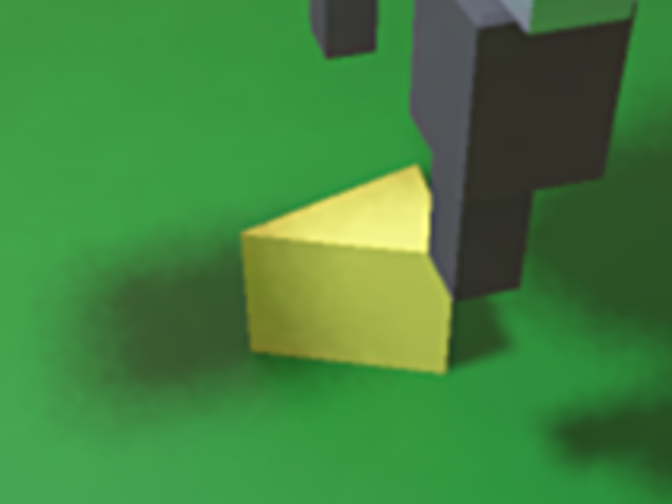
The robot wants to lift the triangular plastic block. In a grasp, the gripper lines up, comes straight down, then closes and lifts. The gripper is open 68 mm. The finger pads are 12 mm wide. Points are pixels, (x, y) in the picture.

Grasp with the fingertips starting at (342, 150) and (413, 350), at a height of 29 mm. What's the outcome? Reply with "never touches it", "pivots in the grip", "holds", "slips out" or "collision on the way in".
holds
